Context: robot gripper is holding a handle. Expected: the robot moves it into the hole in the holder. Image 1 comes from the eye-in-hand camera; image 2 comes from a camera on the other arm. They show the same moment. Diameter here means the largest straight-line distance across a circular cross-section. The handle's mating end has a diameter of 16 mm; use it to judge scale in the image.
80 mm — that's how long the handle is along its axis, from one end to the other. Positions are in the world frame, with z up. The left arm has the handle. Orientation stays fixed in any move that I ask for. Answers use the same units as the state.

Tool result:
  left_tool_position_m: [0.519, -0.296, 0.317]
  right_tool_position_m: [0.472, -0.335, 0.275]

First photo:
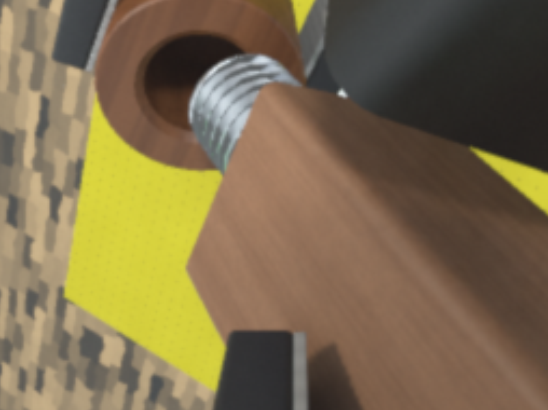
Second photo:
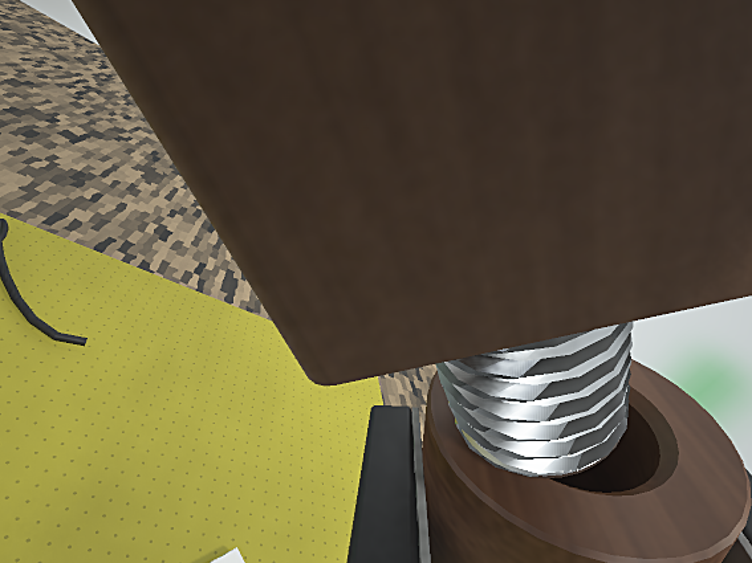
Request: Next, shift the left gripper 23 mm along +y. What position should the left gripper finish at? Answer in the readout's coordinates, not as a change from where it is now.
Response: [0.519, -0.273, 0.317]
